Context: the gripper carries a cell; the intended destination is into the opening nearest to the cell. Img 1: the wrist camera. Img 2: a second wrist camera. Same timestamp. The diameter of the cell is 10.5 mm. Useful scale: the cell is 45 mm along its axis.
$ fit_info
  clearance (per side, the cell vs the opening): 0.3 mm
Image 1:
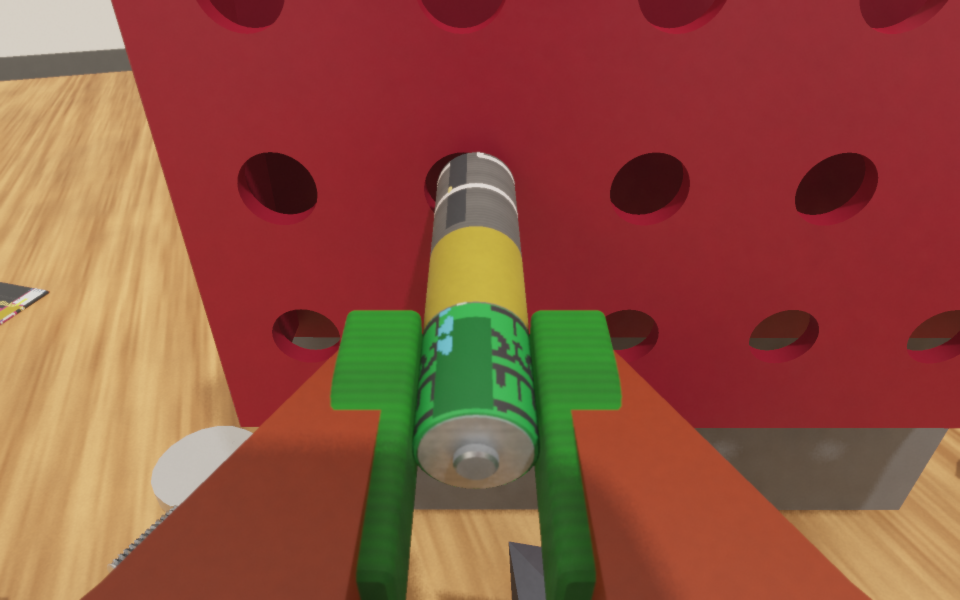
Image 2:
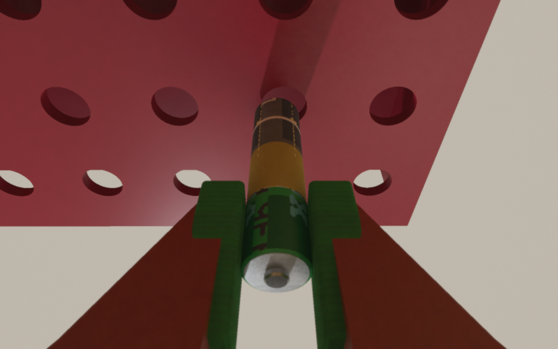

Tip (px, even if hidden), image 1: [476, 186]
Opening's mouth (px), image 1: [463, 190]
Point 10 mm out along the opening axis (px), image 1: [462, 223]
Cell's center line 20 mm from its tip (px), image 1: [476, 275]
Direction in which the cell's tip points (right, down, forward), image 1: [0.00, -0.63, 0.77]
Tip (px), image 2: [276, 116]
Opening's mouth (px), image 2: [283, 107]
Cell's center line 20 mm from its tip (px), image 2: [276, 169]
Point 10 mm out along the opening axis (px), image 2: [284, 132]
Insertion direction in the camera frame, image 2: [0.00, -0.70, 0.72]
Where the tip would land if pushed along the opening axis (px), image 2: [276, 112]
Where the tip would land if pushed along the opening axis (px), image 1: [476, 180]
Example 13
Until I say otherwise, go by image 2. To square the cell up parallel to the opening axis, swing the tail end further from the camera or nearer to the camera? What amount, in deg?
5° further
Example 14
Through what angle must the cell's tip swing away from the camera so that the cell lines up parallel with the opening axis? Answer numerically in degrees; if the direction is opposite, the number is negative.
-5
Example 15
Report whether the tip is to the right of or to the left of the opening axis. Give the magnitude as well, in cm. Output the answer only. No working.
0.2 cm left
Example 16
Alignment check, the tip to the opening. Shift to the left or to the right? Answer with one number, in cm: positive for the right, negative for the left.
+0.2
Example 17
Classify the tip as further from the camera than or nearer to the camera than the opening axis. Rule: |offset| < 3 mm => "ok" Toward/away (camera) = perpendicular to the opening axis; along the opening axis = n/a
ok
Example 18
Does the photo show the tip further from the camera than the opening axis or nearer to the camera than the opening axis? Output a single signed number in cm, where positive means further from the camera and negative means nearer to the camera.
+0.1
